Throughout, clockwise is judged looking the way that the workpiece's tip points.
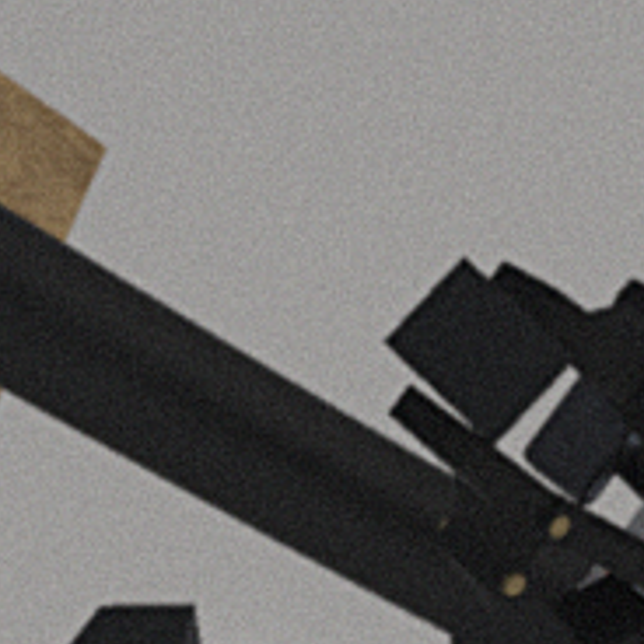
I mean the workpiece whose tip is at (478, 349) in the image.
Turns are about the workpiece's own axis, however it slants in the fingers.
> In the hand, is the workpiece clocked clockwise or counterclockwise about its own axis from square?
Counterclockwise

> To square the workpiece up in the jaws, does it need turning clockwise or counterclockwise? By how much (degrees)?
6° clockwise

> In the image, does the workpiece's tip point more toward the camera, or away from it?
Toward
